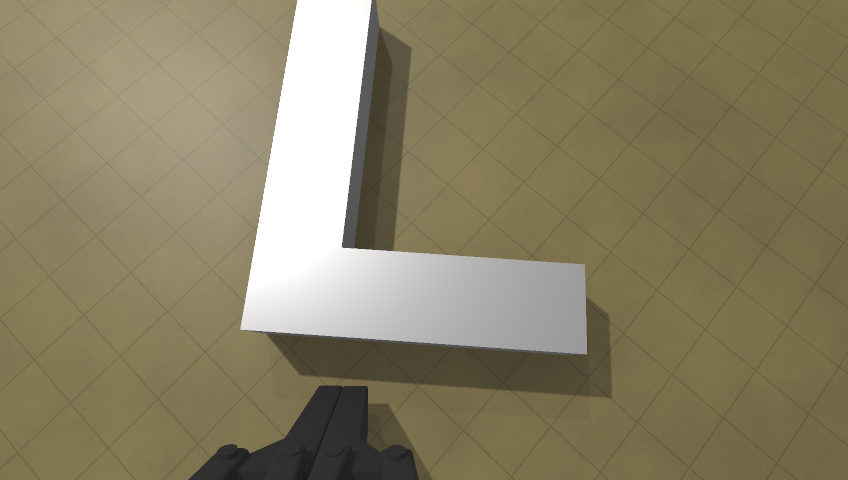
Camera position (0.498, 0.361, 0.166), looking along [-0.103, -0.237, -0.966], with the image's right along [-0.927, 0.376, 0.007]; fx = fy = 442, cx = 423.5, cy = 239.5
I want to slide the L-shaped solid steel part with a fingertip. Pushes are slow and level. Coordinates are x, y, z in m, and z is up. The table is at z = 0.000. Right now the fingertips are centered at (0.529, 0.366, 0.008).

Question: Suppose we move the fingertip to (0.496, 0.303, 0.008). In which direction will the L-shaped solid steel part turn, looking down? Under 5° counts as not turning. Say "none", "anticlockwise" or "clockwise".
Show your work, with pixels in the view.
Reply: The push goes from (343, 408) to (369, 207).
In the view, it goes mostly up.
The center of mass is at (369, 204). Projected to the push's height, it's at (370, 208).
The push's line passes through the center of mass.
Pushing up, through the center of mass, slides it with almost no turn.
Answer: none
